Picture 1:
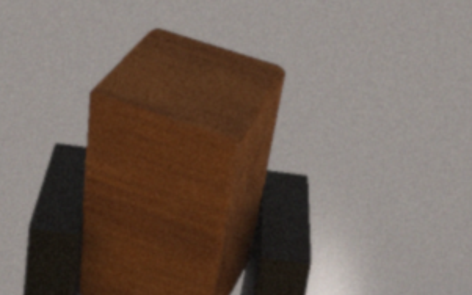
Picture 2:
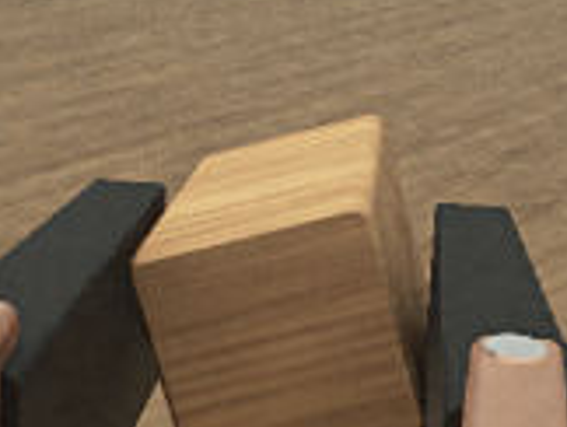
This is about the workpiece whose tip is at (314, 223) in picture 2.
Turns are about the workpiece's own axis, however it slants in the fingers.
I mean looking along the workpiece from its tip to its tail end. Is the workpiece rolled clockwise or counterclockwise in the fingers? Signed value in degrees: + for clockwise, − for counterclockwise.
18

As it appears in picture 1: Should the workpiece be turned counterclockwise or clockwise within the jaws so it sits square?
counterclockwise

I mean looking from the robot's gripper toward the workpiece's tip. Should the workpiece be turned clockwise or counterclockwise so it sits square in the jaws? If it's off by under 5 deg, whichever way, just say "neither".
clockwise

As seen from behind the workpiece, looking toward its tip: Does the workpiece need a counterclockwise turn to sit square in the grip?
no
